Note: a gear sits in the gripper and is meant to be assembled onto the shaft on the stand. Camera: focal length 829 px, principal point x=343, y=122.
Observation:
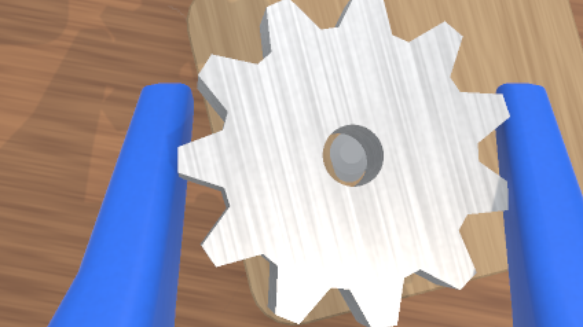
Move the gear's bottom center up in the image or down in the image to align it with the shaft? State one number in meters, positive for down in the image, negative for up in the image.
-0.0024
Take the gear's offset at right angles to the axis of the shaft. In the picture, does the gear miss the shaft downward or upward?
It misses downward in the picture.
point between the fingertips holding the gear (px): x=343, y=95
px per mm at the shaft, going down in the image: 6.6
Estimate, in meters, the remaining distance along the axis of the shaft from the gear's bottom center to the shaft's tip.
Can't tell exactly when looking along the axis: roughly 0.0160 to 0.0290 m. A look from the side would settle it.
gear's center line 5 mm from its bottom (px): x=346, y=158
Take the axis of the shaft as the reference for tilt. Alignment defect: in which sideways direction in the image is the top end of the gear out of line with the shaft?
Right
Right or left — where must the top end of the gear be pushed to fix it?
It must be pushed to the left.
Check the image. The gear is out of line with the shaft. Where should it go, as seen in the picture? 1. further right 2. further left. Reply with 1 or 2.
1
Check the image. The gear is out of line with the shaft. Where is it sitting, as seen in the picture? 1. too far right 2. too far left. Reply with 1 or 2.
2
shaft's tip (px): x=351, y=152
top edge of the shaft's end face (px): x=351, y=140
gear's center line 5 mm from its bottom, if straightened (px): x=338, y=159
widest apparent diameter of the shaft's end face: 23 px
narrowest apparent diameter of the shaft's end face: 23 px
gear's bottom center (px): x=339, y=161
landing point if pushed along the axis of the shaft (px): x=339, y=168
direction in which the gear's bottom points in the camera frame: [-0.19, 0.13, 0.97]
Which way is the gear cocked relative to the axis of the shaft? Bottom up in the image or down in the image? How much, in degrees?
2° down
